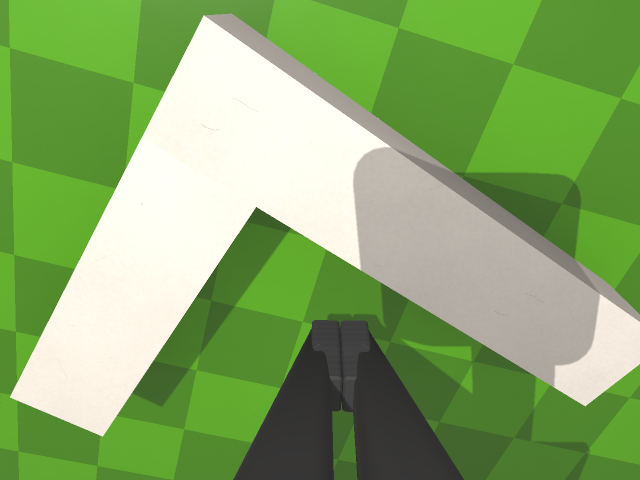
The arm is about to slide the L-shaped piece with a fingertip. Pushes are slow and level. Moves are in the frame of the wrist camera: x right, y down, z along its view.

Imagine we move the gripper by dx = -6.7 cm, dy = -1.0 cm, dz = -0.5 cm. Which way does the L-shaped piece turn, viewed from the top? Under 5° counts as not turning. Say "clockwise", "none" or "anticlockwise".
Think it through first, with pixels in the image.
The push goes from (339, 335) to (65, 298).
In the image, it goes mostly left.
The center of mass is at (304, 248).
The push's line passes below the center of mass.
Pushing left, below the center of mass, turns it clockwise.
Answer: clockwise

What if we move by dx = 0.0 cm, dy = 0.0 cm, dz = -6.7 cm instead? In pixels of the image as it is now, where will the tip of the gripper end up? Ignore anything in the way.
(365, 465)

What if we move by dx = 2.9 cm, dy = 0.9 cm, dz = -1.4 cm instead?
(472, 389)
